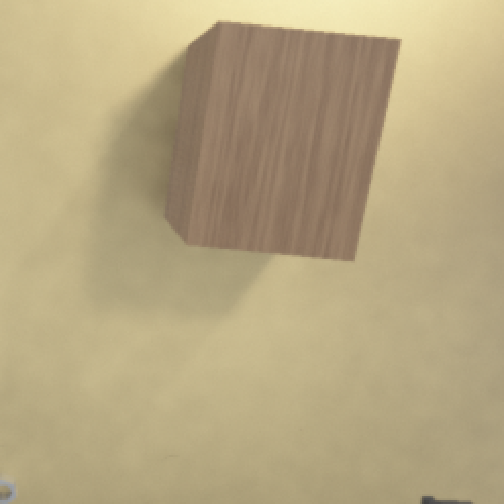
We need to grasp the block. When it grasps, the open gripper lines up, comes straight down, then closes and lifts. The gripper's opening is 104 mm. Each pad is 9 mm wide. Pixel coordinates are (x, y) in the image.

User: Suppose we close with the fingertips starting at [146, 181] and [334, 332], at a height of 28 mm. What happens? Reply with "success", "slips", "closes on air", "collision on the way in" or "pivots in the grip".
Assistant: slips
